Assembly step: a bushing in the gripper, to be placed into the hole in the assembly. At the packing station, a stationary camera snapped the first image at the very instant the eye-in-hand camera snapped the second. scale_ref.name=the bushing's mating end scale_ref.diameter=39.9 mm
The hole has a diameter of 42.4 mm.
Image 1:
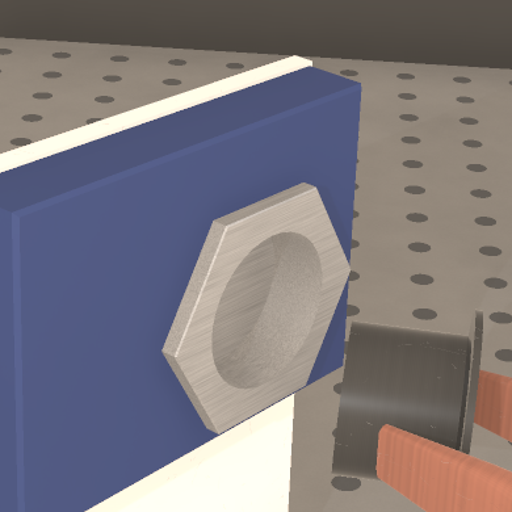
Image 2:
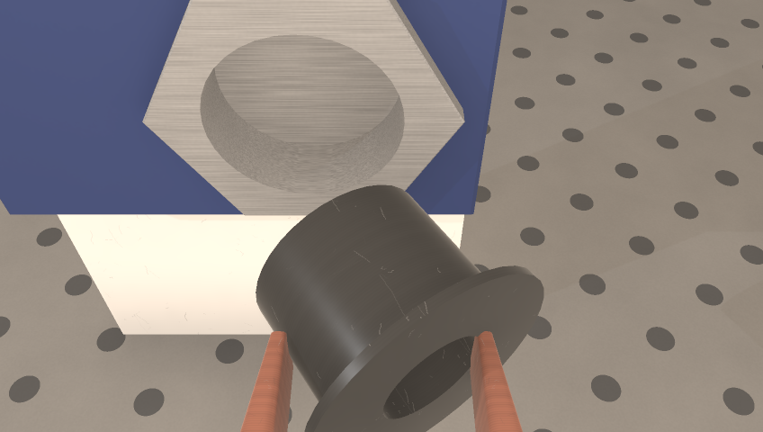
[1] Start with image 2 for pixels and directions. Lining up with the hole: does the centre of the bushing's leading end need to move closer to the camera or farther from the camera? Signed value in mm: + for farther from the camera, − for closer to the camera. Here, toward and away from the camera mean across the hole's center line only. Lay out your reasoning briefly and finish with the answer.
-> Image 2: leading end at (340, 258), hole at (303, 123)
Image 1: leading end at (342, 397), hole at (268, 310)
Let g be the gap along the axis, d the offset away from image 2's camera, and s the offset to the right in image 2
s ≈ 10.2 mm
In image 2 it looks 27.1 mm out along the axis: 0.65 g + 0.76 d - 0.04 s = 27.1
In image 1 it looks 12.8 mm across the axis (down is positive): 0.89 d - 0.46 s = 12.8
Solving: g = 19.3 mm, d = 19.7 mm
Answer: -19.7
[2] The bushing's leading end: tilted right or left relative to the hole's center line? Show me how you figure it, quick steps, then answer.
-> Leading end at (340, 258)
30 mm back along its center line: (424, 365)
If it were straight, that would be at (333, 387)
The difference has a component of 89.8 px right
At about 5.35 px/mm, that's 89.8 / 5.35 = 16.8 mm
Its back end leans asin(16.8 / 30) = 34° that way, so its leading end points left
Answer: left
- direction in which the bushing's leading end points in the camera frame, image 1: [-0.99, -0.13, -0.03]
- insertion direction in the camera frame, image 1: [-0.81, -0.30, 0.50]
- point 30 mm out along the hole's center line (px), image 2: (289, 232)
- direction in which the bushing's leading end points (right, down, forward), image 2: [-0.56, -0.65, 0.52]
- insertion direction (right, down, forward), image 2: [0.00, -0.74, 0.67]
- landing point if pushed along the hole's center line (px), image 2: (344, 192)
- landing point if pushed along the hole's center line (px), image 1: (284, 371)
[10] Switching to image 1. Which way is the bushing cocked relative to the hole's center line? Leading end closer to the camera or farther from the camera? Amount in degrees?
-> 30° closer
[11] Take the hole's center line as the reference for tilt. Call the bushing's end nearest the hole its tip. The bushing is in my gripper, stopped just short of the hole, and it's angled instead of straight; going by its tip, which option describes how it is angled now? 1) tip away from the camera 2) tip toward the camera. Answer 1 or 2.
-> 2
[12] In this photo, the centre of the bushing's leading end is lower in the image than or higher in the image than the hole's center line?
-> lower
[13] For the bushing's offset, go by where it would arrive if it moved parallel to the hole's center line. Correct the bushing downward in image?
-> No
